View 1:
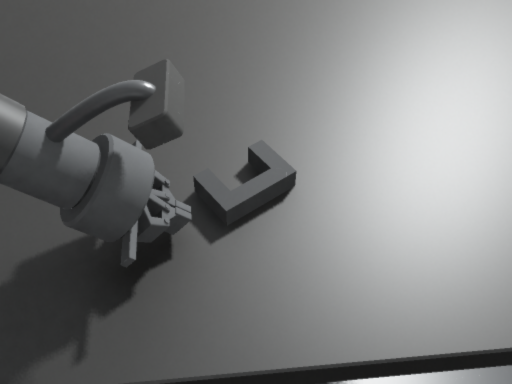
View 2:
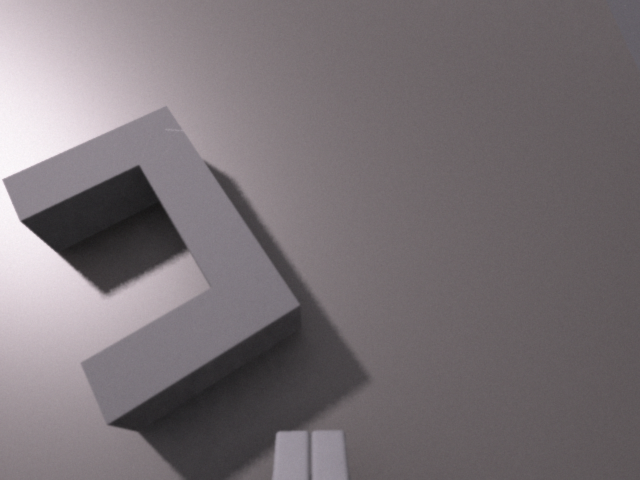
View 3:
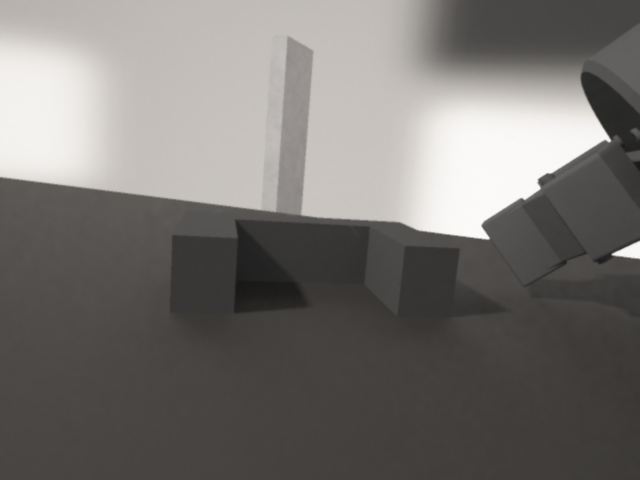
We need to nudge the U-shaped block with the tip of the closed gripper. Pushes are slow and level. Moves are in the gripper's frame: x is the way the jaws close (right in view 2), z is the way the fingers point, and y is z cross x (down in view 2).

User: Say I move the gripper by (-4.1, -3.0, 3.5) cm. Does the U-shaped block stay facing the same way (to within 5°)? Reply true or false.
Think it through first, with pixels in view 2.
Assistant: The push goes from (311, 473) to (157, 285).
In view 2, it goes mostly up.
The center of mass is at (170, 245). Projected to the push's height, it's at (167, 239).
The push's line passes left of the center of mass.
Pushing up, left of the center of mass, turns it clockwise.
Answer: false

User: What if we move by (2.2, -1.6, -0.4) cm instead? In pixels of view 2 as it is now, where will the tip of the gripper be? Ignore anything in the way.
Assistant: (417, 429)
